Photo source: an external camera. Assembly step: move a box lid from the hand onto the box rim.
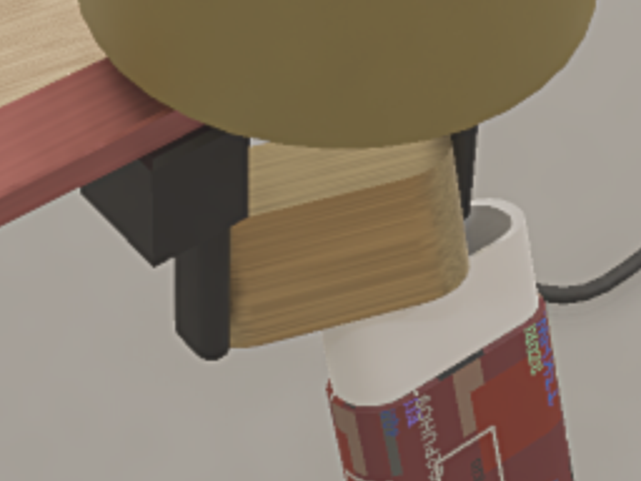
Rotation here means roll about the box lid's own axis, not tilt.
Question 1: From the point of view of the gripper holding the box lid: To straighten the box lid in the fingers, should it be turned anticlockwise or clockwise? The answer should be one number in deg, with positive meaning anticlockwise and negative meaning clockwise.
26
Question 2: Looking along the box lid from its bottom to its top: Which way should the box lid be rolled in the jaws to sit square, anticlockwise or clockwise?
clockwise
